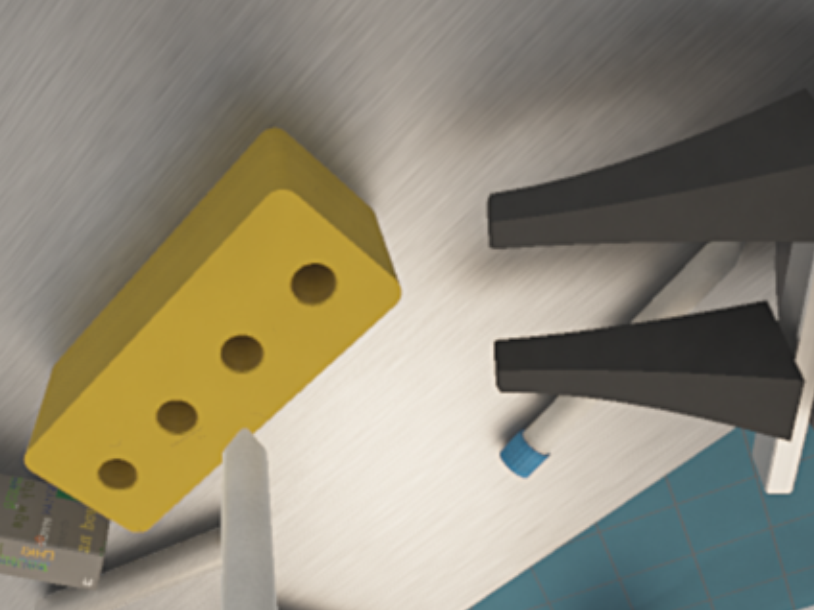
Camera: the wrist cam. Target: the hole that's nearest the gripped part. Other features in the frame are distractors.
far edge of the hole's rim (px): [242, 372]
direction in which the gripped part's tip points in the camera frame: [0.01, -0.55, 0.83]
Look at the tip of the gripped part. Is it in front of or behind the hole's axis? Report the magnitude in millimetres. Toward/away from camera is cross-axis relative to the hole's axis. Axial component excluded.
0.2 mm in front
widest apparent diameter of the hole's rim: 43 px
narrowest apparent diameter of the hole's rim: 37 px
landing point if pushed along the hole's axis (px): [242, 353]
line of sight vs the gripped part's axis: 37°
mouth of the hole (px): [242, 354]
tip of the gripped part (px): [244, 433]
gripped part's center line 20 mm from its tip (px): [246, 500]
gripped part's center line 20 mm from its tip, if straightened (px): [246, 500]
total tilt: 0°
